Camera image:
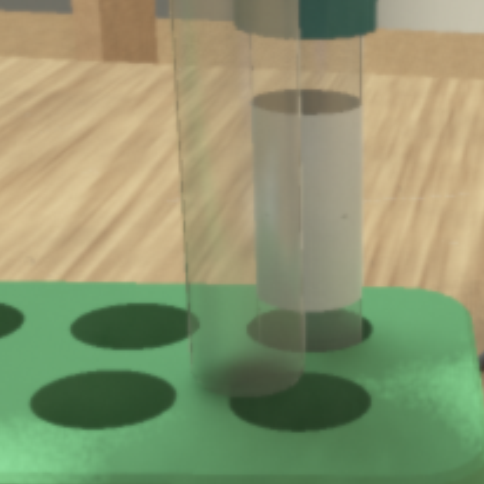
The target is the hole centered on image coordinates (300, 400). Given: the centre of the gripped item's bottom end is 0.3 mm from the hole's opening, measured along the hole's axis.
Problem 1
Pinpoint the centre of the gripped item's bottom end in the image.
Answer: (248, 375)

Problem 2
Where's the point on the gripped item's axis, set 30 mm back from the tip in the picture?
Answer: (237, 86)

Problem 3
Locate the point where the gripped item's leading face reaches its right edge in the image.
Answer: (299, 374)

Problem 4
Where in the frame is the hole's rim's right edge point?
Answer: (371, 399)

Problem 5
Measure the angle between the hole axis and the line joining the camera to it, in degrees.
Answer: 65 degrees

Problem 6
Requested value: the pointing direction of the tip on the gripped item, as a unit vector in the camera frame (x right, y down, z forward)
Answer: [-0.04, 0.89, 0.46]

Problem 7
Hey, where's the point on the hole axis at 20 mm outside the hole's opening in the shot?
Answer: (297, 208)

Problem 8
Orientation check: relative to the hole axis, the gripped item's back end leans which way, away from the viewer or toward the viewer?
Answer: toward

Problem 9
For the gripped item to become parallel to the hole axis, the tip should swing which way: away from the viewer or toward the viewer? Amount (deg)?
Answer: toward, 2 degrees

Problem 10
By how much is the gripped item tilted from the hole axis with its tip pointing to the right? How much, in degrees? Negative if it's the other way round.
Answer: 0

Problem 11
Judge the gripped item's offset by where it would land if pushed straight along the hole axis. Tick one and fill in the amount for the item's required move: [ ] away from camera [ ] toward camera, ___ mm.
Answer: Toward camera, 6.0 mm

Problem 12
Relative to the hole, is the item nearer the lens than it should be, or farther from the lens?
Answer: Farther

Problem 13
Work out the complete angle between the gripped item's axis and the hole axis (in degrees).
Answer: 2 degrees
